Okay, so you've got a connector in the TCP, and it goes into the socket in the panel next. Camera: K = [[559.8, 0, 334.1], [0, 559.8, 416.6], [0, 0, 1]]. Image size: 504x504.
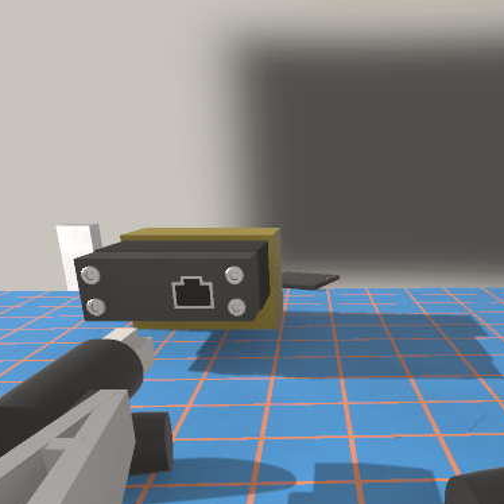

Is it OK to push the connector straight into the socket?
Yes. It's lined up and straight, so guide it straight in.
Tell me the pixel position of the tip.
[130, 349]
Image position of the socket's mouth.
[193, 295]
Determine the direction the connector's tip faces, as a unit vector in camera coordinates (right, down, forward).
[0.00, -0.40, 0.92]
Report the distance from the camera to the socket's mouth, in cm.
21.2 cm
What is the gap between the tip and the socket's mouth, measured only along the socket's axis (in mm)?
67
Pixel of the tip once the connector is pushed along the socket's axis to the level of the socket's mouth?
[193, 295]
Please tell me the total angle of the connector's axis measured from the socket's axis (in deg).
0
